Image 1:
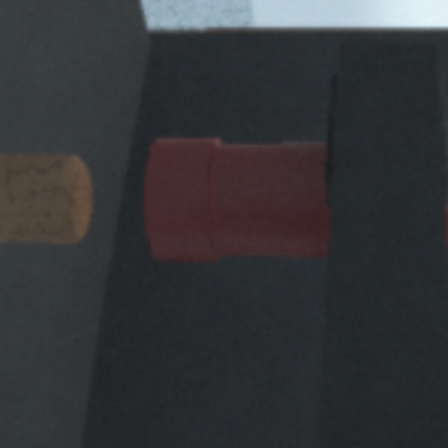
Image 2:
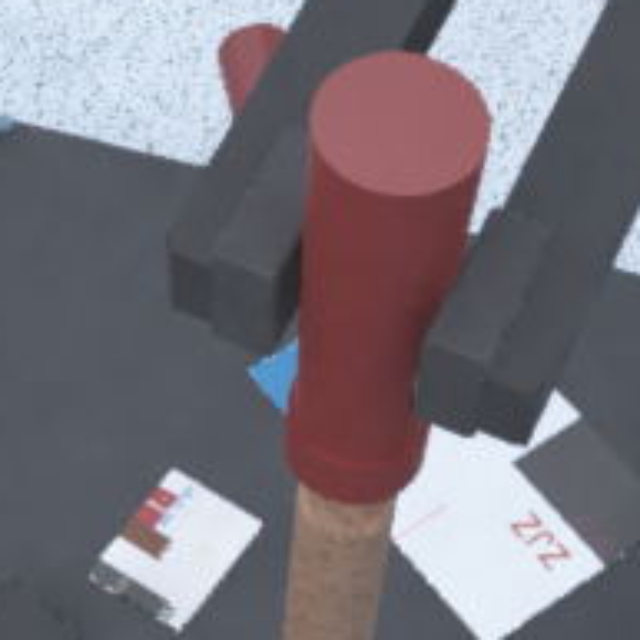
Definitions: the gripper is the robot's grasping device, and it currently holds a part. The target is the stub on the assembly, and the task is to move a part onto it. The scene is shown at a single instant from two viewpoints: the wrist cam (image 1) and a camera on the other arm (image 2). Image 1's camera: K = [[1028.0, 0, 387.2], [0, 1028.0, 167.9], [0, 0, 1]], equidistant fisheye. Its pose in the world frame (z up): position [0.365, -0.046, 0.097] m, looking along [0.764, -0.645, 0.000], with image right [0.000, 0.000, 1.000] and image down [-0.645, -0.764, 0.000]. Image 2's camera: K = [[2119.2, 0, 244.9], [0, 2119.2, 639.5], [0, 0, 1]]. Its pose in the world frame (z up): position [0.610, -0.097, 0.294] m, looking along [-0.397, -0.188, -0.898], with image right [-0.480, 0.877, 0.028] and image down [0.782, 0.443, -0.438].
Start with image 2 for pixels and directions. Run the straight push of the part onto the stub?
Yes. It's lined up and straight, so slide it straight on.
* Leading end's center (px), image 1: (157, 199)
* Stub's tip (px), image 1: (81, 199)
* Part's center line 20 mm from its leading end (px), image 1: (290, 199)
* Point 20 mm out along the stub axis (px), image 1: (210, 199)
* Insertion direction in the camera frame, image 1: [-1.00, 0.00, 0.00]
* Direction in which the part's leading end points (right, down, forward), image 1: [-1.00, 0.00, 0.00]
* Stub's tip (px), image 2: (348, 491)
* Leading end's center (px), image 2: (354, 444)
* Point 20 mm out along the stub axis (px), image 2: (359, 410)
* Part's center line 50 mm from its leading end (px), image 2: (390, 199)
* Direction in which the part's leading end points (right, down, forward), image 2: [-0.03, 0.44, 0.90]
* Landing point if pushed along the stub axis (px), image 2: (348, 491)
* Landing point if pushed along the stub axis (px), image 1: (81, 199)
